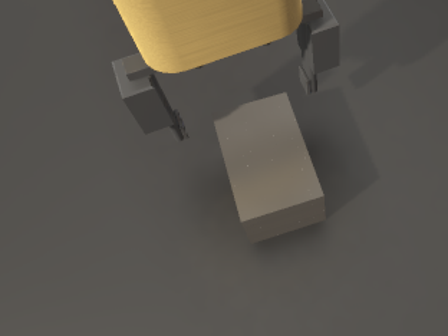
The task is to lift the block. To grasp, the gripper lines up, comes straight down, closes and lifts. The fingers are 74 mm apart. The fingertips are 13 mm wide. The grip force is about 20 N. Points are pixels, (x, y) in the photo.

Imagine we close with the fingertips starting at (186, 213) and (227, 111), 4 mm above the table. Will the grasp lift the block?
No
